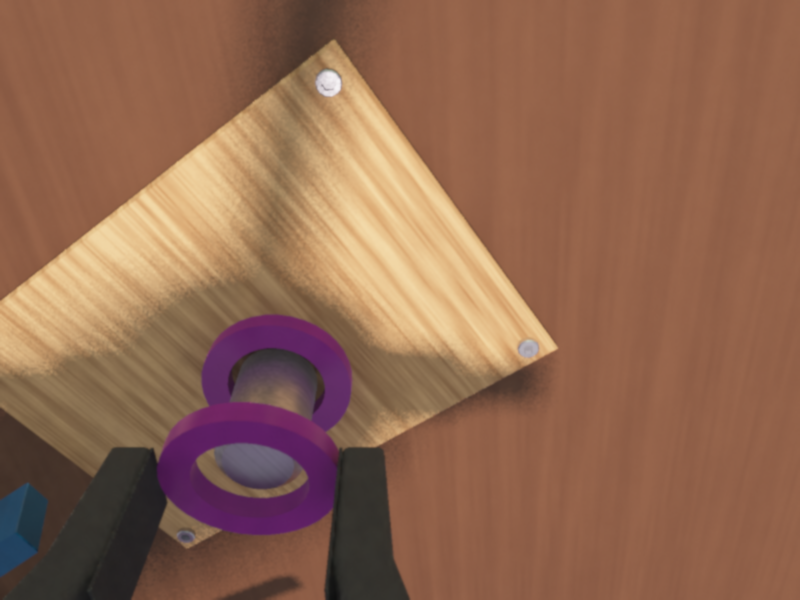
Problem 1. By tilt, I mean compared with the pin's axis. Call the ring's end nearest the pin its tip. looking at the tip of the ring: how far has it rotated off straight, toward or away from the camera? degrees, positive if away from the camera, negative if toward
-6°
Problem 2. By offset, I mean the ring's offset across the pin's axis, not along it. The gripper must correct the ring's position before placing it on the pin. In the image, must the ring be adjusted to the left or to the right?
To the right
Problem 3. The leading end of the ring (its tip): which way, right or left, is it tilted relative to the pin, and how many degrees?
Left, 2°
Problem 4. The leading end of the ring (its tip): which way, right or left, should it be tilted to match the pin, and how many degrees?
Right, 2°
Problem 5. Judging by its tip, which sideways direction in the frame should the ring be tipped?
Right
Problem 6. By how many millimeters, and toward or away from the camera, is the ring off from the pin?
3 mm toward the camera.
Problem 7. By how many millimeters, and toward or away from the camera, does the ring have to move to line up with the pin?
3 mm away from the camera.
